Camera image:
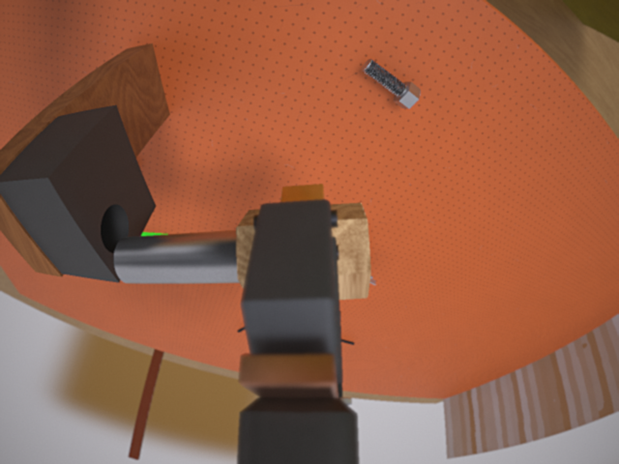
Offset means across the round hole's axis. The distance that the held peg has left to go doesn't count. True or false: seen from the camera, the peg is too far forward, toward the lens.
True

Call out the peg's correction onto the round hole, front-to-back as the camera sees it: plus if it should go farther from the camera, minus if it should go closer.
+5 mm

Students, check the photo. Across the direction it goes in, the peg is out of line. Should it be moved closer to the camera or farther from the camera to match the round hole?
Farther

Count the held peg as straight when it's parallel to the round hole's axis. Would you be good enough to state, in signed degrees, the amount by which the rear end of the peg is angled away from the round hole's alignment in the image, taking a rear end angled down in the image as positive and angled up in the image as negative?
-6°

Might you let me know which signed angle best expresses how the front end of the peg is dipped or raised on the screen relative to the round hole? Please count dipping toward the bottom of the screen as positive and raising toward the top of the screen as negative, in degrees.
+6°

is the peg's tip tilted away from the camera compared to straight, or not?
yes

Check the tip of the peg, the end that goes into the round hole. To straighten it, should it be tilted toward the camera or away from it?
Toward the camera

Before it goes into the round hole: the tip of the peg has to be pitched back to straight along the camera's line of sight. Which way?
Toward the lens

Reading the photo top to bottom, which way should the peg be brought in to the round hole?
Toward the top

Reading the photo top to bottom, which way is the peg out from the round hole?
Toward the bottom

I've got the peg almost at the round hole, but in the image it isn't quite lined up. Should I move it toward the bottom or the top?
top
